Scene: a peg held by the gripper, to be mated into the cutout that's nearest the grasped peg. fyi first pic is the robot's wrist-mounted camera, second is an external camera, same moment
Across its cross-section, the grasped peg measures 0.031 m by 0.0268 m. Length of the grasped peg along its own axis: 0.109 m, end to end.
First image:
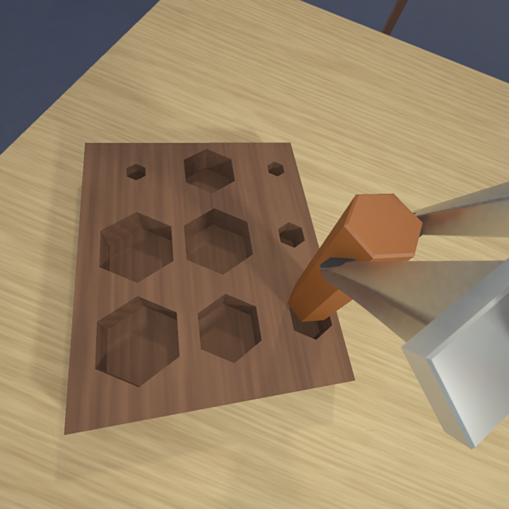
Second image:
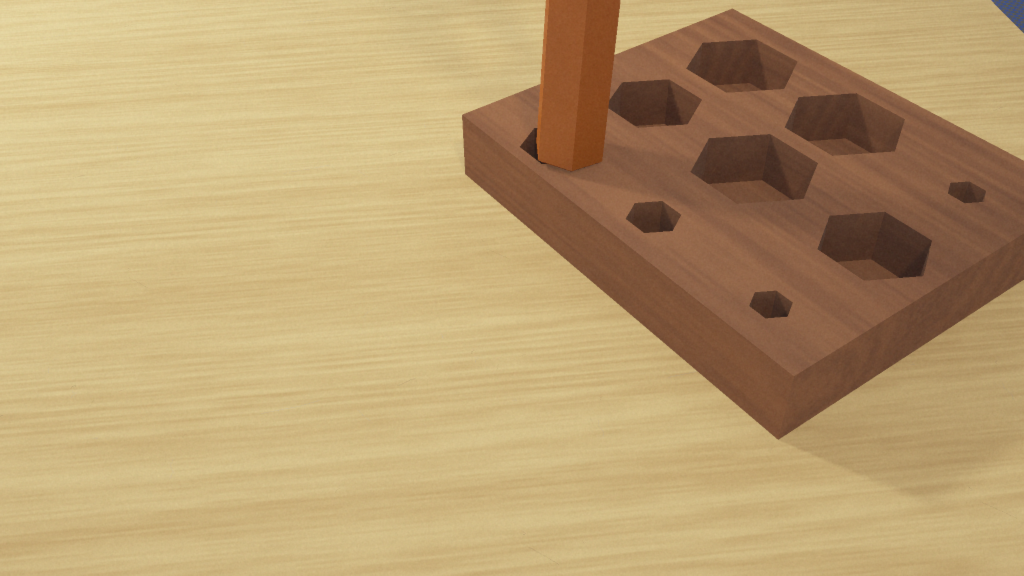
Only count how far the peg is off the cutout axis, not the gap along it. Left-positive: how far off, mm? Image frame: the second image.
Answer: -5.4 mm
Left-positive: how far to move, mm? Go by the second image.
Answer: 5.4 mm
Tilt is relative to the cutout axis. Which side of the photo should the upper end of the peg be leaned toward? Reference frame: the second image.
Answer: The left.
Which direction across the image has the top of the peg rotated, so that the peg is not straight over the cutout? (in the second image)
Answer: Right
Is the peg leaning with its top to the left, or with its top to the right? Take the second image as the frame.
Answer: Top to the right
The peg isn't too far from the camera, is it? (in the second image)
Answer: No, it isn't.
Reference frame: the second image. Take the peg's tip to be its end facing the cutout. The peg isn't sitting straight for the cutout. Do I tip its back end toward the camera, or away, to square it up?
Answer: Toward
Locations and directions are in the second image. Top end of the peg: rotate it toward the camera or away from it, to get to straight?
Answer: Toward
